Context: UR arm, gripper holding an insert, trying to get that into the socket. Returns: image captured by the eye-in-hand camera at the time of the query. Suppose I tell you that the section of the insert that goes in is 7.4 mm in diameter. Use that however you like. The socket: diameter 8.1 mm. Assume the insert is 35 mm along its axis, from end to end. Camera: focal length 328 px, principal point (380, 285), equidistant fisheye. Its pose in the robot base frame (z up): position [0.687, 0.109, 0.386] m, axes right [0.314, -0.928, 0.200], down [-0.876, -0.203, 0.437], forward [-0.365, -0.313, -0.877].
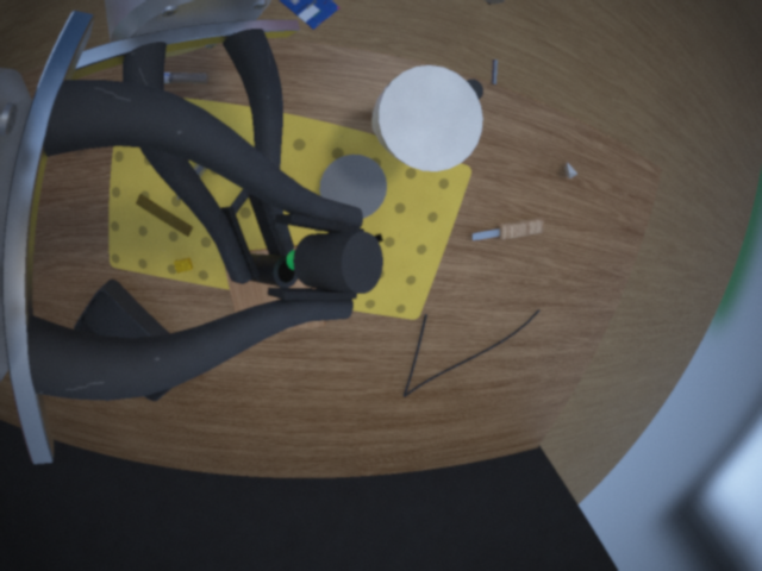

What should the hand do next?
Move the insert 4.8 mm down in the image and 0.8 mm towards the camera. Then slide it straight in.
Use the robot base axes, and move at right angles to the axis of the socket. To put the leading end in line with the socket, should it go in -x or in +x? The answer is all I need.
-x
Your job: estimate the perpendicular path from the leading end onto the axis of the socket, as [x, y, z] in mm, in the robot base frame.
[-4.3, 0.2, 2.3]
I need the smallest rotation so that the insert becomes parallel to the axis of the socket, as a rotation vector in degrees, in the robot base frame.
[0, -1, -1]
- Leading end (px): (294, 259)
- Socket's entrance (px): (286, 271)
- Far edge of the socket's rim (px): (295, 272)
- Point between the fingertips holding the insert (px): (351, 263)
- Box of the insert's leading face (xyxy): [286, 250, 301, 269]
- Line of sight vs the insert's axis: 36.5 deg
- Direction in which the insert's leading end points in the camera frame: [-0.78, -0.08, 0.62]
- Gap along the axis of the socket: 2.8 mm
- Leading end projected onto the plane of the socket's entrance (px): (289, 259)
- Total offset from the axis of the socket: 4.9 mm
